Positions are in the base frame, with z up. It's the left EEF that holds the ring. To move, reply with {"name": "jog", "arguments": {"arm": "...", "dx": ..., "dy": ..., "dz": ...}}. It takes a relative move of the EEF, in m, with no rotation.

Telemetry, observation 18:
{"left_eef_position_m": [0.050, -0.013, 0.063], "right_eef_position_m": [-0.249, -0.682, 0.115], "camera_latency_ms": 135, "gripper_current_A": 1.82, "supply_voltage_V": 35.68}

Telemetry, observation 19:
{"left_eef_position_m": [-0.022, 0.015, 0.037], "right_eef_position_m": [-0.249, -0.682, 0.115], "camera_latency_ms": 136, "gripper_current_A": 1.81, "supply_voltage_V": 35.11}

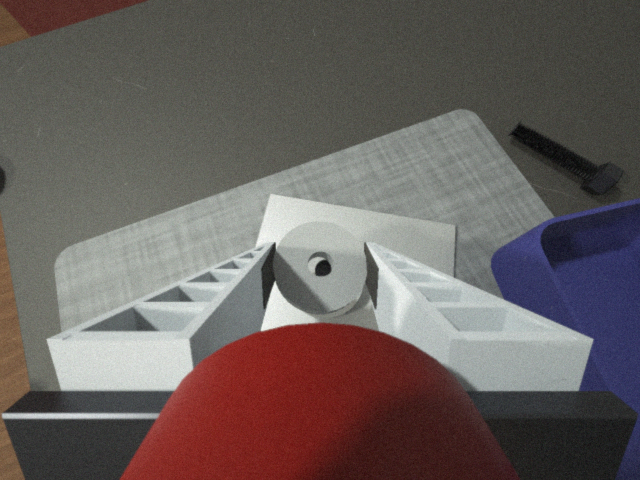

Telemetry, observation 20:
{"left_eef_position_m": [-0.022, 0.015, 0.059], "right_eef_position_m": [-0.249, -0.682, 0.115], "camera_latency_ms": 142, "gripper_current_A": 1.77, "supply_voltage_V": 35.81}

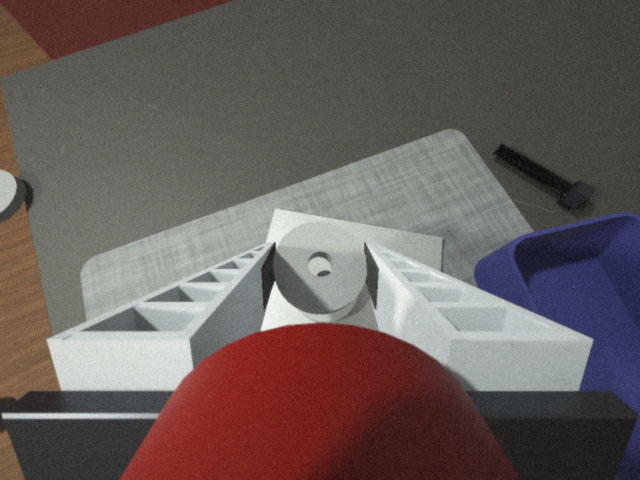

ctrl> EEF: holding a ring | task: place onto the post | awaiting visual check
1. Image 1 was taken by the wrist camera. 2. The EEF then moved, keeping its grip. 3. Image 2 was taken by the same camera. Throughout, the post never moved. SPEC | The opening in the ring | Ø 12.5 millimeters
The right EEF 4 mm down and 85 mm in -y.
{"name": "jog", "arguments": {"arm": "right", "dx": 0.000, "dy": -0.085, "dz": -0.004}}
